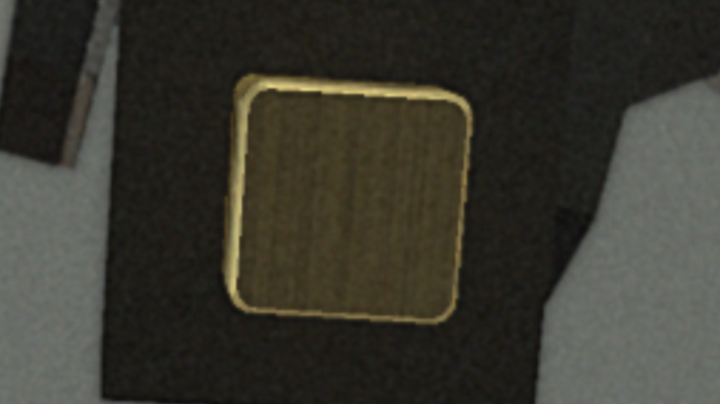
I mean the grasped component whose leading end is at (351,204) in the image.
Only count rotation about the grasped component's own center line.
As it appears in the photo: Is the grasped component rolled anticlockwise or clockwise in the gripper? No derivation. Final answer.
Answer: Anticlockwise
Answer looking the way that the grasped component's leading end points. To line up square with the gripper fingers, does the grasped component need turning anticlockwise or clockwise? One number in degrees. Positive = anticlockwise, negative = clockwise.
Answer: +12
